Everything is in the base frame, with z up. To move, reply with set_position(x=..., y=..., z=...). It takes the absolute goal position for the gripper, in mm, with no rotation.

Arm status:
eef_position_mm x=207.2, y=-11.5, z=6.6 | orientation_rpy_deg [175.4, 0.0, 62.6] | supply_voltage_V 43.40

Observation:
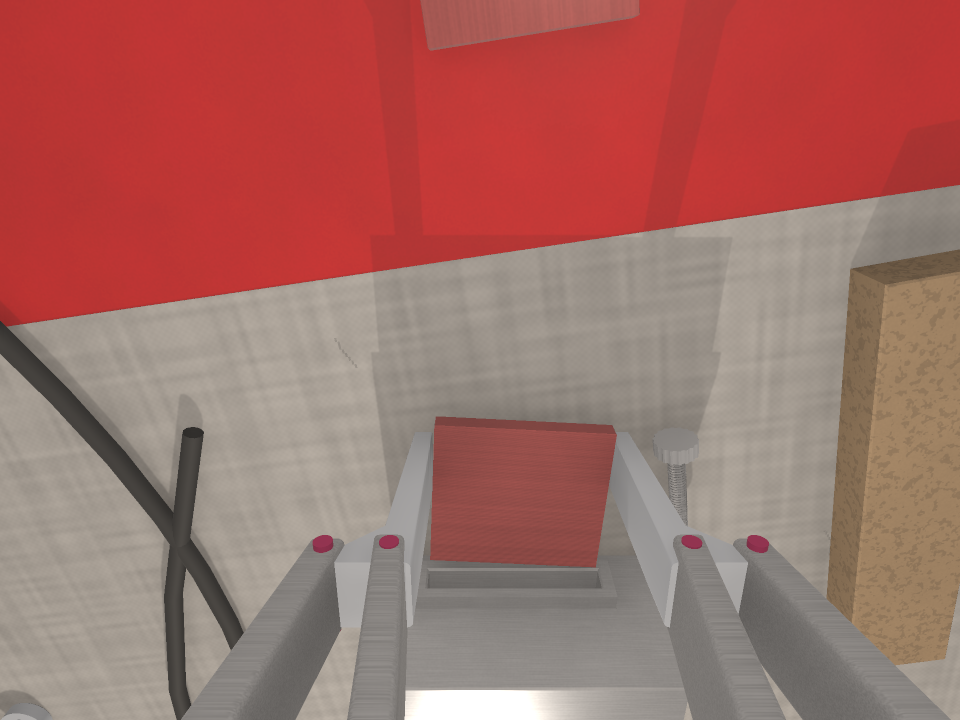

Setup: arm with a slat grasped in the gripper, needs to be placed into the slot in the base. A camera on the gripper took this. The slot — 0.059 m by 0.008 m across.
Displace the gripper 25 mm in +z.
set_position(x=207.2, y=-11.5, z=31.6)
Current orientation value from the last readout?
[175.4, 0.0, 62.6]
